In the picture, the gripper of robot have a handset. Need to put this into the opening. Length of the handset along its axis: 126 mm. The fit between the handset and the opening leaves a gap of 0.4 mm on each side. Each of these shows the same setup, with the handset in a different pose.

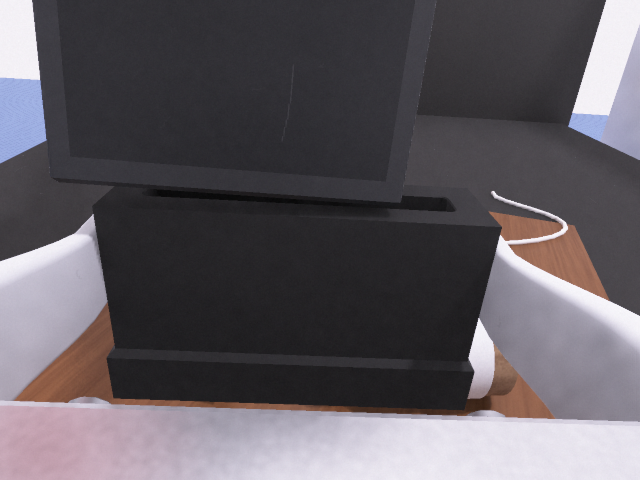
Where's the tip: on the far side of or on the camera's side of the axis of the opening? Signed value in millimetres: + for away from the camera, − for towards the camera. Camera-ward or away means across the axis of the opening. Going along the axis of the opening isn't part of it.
-7.6
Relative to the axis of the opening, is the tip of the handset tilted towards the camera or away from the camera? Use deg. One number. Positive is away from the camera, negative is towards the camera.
-4.6
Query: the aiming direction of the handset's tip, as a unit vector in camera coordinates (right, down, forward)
[-0.11, 0.93, 0.36]

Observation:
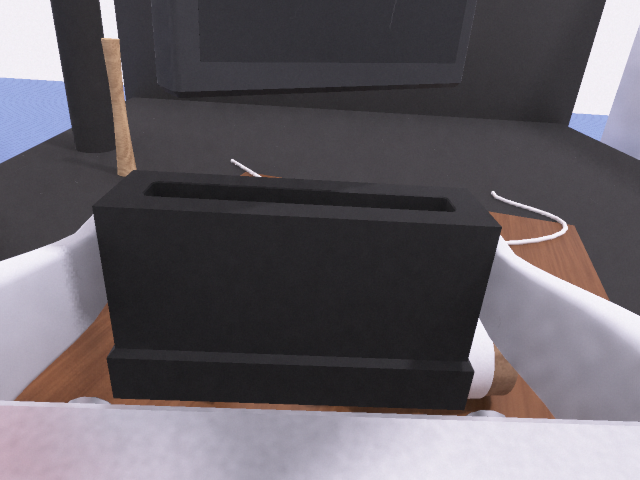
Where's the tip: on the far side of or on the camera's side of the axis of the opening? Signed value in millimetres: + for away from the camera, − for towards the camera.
-3.5
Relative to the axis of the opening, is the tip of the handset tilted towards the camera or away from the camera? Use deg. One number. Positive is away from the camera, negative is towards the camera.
0.2
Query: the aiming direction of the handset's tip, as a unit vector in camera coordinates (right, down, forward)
[-0.07, 0.90, 0.44]

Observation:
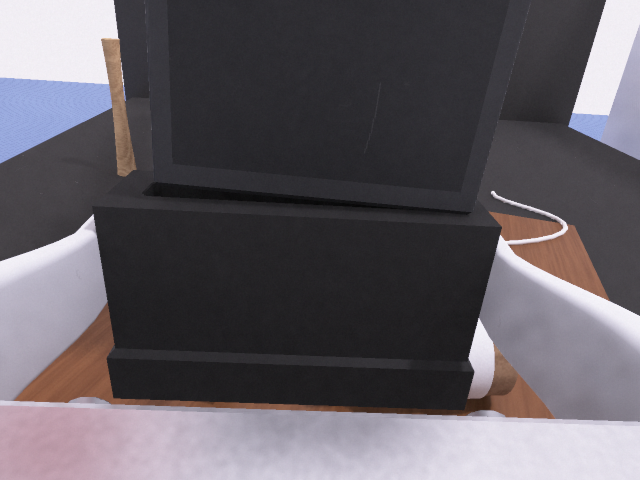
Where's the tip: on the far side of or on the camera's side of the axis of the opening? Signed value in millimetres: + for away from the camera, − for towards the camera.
-3.2
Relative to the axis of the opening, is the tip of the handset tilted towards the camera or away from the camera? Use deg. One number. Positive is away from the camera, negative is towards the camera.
0.3
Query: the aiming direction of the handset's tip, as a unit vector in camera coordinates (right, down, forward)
[-0.11, 0.89, 0.44]

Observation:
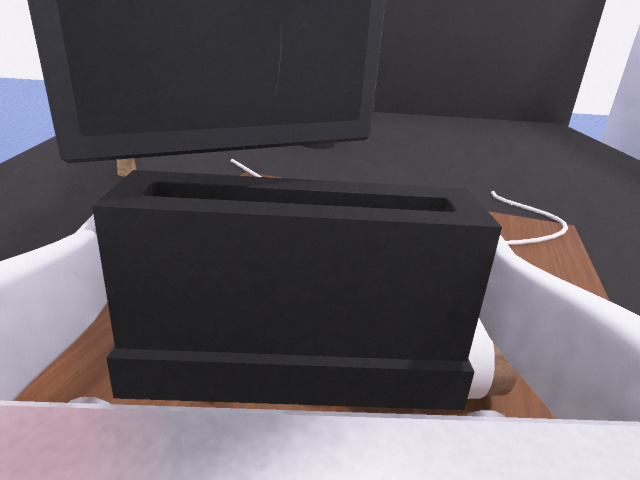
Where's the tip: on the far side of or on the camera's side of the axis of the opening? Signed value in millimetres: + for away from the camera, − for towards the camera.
4.8
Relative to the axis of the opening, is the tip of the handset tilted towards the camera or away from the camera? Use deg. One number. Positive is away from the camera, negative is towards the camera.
1.9
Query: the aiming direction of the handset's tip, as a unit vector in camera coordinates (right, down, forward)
[-0.06, 0.88, 0.47]

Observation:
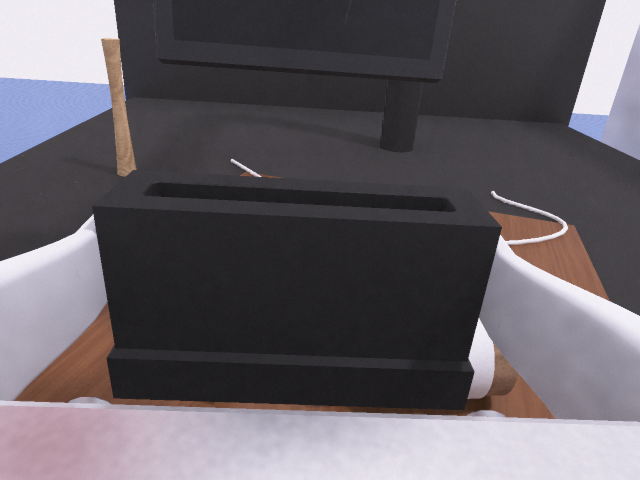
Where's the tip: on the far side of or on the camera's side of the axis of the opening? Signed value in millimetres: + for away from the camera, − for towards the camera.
19.8
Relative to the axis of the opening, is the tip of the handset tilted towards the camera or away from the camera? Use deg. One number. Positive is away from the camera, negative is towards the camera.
-0.2
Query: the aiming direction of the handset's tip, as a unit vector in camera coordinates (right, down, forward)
[-0.08, 0.90, 0.43]

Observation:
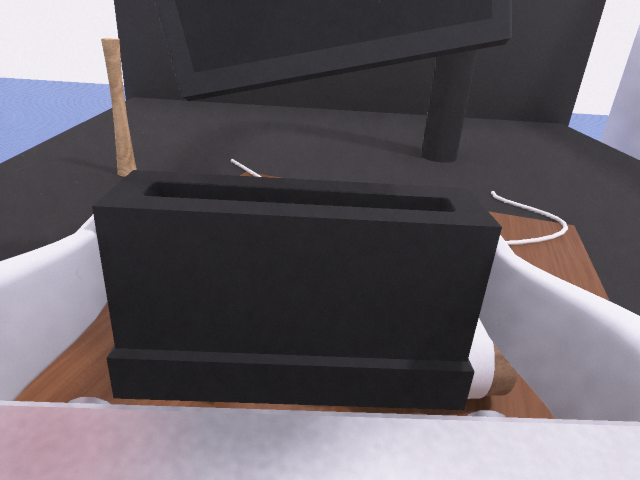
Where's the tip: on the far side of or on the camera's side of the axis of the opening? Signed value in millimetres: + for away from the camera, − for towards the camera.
4.5
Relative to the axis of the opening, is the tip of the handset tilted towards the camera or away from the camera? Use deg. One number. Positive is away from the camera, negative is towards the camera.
-0.1
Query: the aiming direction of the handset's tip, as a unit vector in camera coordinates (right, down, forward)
[0.17, 0.89, 0.43]

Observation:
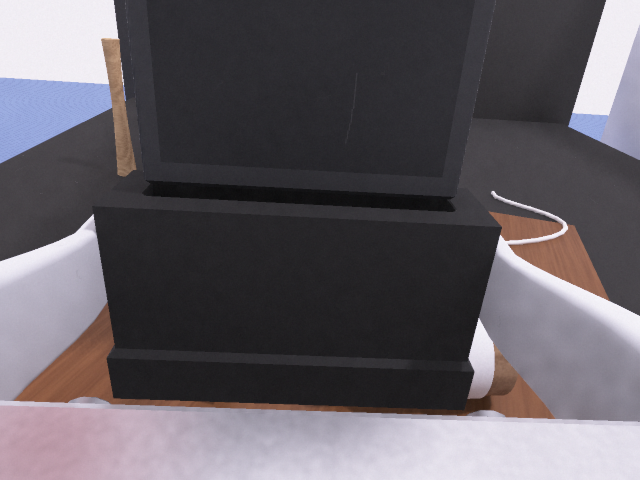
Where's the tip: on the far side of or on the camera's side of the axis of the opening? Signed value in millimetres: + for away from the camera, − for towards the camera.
0.0
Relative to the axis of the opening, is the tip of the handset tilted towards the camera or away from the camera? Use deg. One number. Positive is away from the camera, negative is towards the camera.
0.0
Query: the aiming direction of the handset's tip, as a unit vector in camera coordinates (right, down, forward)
[-0.06, 0.90, 0.44]

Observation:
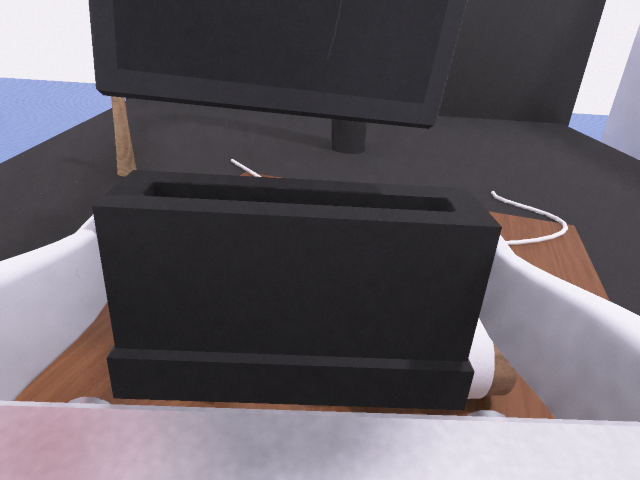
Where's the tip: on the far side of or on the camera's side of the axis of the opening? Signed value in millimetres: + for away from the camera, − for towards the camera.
-0.2
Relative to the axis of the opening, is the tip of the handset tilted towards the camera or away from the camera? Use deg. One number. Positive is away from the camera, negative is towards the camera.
2.7
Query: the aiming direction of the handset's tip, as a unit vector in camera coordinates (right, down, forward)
[-0.14, 0.87, 0.47]
